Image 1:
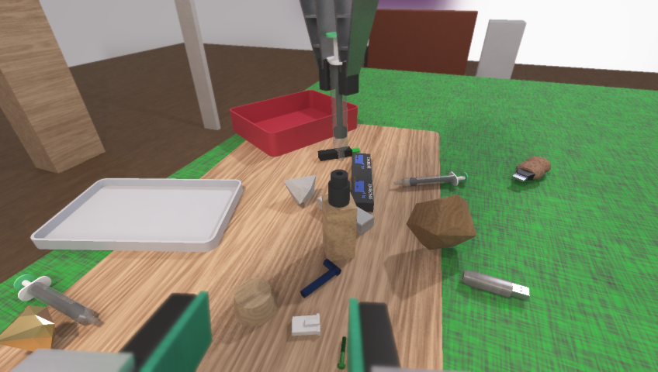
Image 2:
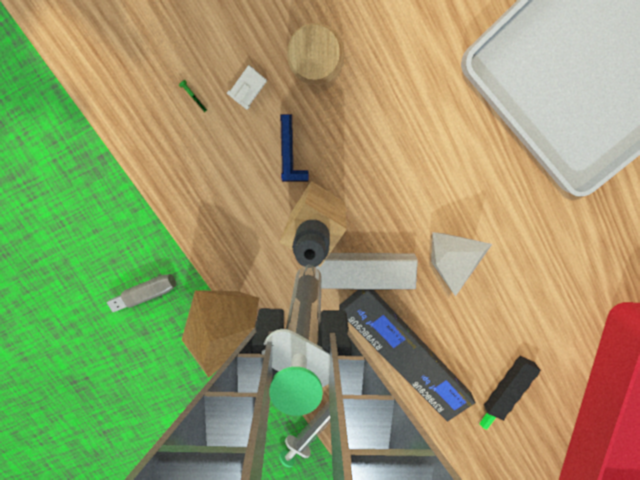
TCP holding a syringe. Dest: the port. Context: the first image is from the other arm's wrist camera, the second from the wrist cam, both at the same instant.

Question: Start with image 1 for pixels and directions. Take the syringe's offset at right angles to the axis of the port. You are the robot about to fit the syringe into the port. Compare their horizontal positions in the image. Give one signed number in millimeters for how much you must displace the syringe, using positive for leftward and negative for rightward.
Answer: +1 mm
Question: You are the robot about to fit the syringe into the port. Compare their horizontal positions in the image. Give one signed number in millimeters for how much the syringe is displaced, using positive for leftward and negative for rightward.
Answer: -1 mm
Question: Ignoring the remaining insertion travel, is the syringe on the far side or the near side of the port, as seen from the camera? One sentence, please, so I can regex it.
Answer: It is on the far side.
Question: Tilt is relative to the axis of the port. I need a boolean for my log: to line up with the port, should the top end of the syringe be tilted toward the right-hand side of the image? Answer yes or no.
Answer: yes
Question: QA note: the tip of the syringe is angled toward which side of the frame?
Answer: Right
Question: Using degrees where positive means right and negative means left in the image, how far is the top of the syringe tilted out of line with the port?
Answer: -3°
